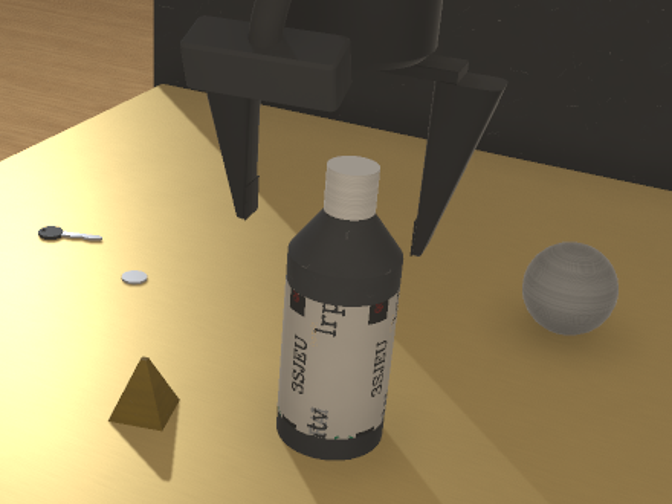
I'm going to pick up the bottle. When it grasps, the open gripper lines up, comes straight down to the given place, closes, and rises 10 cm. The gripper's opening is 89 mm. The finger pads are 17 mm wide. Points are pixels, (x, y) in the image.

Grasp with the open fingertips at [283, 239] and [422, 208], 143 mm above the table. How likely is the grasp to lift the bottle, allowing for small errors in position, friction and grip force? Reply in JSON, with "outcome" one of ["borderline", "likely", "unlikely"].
{"outcome": "borderline"}
